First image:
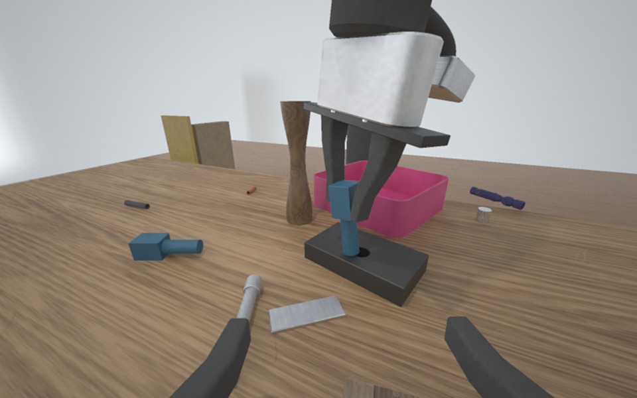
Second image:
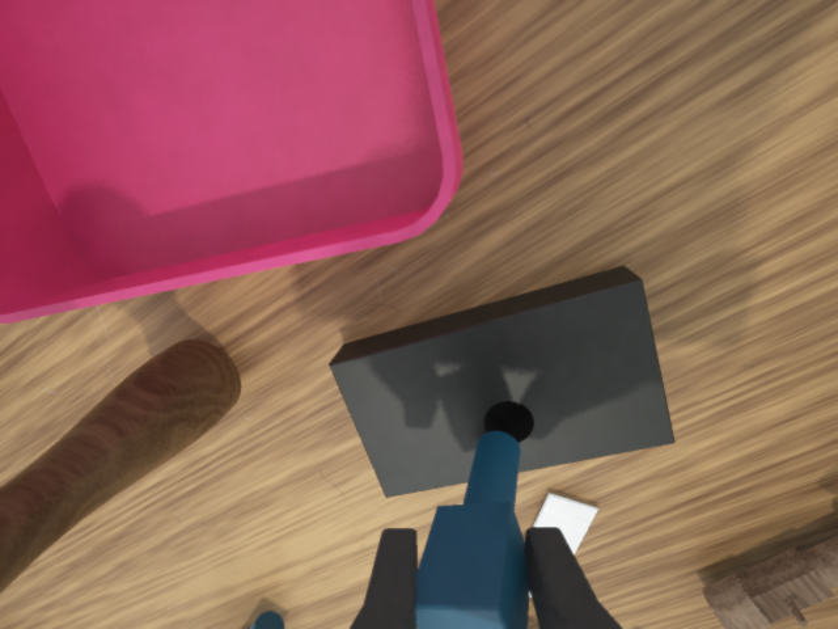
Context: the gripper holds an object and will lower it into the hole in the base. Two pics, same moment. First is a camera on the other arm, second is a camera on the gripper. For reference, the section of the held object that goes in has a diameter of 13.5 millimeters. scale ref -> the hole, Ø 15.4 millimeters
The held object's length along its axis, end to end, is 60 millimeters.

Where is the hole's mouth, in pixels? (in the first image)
(361, 252)
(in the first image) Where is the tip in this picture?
(351, 251)
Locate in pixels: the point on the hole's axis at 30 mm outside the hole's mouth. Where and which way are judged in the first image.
(363, 220)
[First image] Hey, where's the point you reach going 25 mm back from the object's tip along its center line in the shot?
(348, 224)
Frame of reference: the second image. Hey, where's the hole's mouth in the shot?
(508, 423)
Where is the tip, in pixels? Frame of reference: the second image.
(498, 449)
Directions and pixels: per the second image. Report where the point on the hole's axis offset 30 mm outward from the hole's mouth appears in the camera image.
(515, 489)
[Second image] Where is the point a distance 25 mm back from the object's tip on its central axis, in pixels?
(488, 509)
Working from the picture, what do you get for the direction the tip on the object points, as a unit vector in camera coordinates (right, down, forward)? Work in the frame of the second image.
[0.27, -0.37, 0.89]
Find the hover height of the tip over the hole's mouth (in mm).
1.9
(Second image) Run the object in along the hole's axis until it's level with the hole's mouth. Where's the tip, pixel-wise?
(498, 445)
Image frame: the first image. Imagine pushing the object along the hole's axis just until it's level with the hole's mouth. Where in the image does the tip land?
(351, 253)
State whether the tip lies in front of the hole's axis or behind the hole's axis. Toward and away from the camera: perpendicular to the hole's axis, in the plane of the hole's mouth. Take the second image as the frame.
behind
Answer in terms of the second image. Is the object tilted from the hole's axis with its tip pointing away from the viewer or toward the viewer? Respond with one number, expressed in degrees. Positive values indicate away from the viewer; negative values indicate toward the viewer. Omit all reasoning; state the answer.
-2
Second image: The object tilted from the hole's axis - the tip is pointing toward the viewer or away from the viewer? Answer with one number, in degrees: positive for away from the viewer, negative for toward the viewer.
-2
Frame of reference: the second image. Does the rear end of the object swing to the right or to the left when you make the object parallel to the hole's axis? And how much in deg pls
8° right
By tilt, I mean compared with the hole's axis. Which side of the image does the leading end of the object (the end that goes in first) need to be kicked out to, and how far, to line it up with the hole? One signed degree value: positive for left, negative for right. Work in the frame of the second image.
8°
